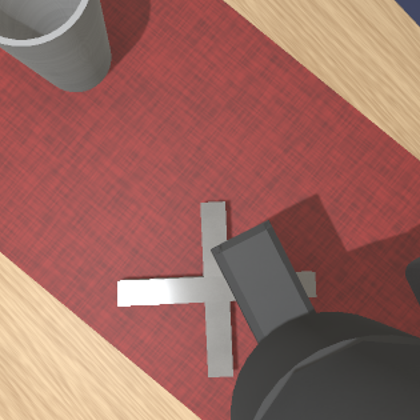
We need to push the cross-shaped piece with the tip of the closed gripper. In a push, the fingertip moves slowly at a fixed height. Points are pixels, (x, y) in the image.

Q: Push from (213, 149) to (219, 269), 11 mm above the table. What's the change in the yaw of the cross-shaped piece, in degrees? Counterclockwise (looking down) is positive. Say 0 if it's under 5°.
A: 0
